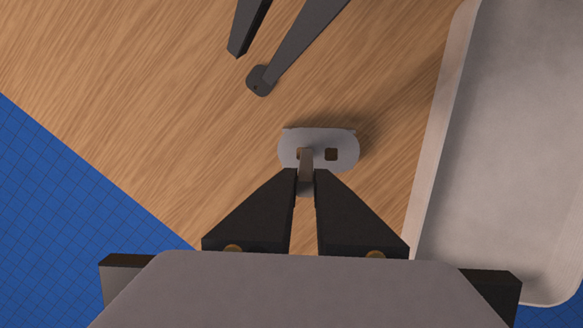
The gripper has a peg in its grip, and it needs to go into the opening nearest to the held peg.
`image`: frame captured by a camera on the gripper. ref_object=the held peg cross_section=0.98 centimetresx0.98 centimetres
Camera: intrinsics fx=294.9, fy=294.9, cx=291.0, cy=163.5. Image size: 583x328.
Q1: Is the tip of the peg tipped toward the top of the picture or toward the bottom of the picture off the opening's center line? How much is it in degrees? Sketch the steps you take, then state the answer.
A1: Tip at (306, 154)
50 mm back along its center line: (305, 173)
If it were straight, that would be at (306, 170)
The difference has a component of 2.8 px toward the bottom of the picture
At about 1.46 px/mm, that's 2.8 / 1.46 = 1.9 mm
Its tail end leans asin(1.9 / 50) = 2° that way, so its tip points toward the top of the picture
Answer: Up, 2°
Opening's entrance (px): (303, 153)
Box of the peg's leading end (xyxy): [300, 148, 313, 160]
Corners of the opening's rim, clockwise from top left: (296, 147), (310, 147), (309, 160), (296, 160)
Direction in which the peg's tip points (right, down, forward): [0.06, -0.29, 0.96]
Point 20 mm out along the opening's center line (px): (302, 159)
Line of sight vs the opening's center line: 12°
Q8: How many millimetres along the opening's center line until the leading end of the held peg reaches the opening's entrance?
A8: Can't tell exactly from nearly end-on: probably 0 to 20 mm. A side view would help.
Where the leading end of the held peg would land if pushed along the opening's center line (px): (306, 153)
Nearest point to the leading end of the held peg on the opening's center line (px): (303, 154)
